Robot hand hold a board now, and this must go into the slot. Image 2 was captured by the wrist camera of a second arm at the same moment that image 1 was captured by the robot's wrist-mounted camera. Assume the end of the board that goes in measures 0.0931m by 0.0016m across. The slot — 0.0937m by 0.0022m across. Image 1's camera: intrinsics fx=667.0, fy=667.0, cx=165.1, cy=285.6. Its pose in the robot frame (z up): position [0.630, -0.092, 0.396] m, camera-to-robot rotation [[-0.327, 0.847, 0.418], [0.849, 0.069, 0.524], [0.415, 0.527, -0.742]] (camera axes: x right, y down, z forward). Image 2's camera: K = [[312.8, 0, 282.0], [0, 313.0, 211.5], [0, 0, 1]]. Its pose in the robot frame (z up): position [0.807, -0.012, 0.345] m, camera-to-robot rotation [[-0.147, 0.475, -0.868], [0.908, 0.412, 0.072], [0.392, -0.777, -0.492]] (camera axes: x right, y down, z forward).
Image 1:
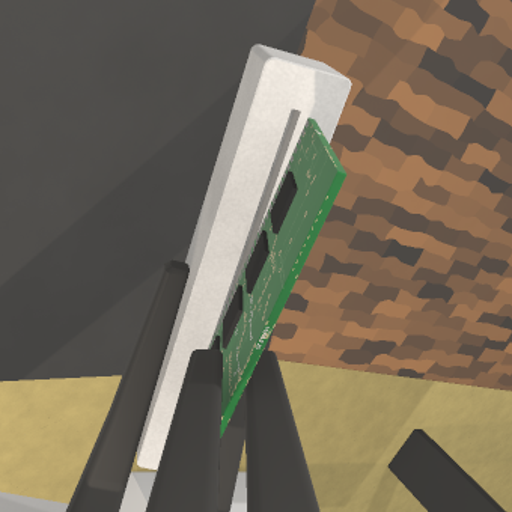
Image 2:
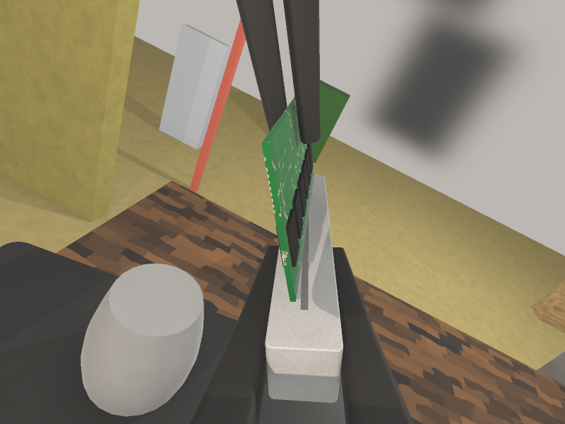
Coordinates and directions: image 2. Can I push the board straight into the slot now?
Not yet. Tilt the board's tail end 7° right, pivoting on its leading end. Twist it 4° counterclockwise, as seen from its tail end. Then slide it straight in.
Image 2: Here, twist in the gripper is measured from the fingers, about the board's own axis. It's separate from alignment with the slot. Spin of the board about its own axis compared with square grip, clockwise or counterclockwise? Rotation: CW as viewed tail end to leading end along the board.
clockwise
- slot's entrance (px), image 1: [231, 294]
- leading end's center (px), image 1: [232, 299]
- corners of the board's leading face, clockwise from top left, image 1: [303, 127], [310, 129], [175, 436], [170, 434]
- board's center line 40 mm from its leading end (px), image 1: [231, 389]
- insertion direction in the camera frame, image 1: [-0.03, -0.45, 0.89]
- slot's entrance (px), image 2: [305, 224]
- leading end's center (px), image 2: [306, 219]
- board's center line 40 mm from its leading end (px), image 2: [293, 121]
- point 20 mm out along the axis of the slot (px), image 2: [306, 179]
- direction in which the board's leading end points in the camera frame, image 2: [0.15, 0.88, 0.46]
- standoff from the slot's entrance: 2.4 mm
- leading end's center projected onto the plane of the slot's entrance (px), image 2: [305, 224]
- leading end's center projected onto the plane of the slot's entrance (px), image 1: [231, 294]
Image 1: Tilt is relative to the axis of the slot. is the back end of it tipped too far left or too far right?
left
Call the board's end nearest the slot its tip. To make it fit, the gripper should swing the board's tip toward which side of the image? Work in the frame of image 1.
Left
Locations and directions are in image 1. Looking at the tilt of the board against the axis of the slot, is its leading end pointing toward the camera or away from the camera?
away
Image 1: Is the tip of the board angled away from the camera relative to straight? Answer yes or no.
yes
